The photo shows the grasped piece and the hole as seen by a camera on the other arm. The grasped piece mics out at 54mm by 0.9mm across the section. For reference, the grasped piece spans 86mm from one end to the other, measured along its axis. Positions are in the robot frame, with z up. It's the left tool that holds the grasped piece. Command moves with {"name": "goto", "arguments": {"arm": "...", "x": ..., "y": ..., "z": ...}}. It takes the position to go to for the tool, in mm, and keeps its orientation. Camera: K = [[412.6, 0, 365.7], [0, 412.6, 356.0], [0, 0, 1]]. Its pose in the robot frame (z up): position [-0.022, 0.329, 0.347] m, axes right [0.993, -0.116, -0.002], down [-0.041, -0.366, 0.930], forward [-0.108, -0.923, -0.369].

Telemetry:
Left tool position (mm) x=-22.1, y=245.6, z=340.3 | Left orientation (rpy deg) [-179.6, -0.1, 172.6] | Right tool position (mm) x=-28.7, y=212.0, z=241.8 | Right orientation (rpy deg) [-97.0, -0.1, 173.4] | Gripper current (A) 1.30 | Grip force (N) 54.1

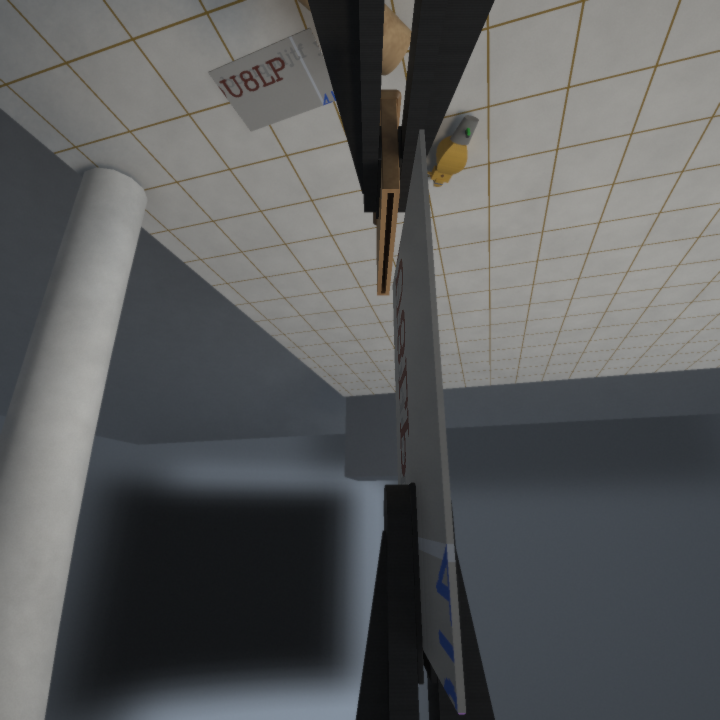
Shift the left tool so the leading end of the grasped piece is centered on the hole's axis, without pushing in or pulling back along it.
{"name": "goto", "arguments": {"arm": "left", "x": -28.7, "y": 210.5, "z": 340.3}}
